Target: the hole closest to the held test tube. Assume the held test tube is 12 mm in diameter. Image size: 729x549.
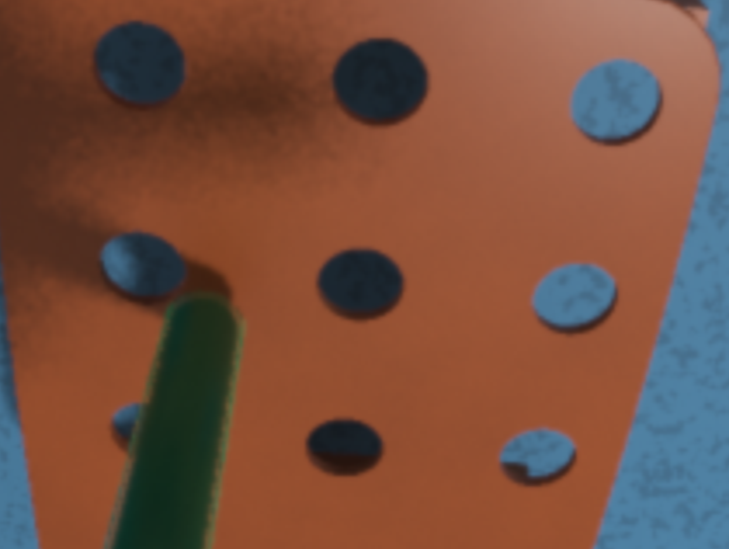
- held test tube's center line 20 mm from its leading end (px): (188, 402)
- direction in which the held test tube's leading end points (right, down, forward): [0.01, -0.45, 0.89]
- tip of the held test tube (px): (205, 322)
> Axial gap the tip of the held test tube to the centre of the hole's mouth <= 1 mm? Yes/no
no
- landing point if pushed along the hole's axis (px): (209, 299)
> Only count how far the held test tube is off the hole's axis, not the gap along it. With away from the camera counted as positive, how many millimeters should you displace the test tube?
-2 mm
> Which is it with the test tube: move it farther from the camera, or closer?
Move it closer to the camera, 2 mm.
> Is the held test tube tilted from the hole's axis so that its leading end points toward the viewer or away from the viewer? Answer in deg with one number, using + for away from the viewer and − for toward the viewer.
3.7
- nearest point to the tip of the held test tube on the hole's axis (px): (135, 291)
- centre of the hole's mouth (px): (142, 269)
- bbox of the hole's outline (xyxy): [99, 231, 185, 305]
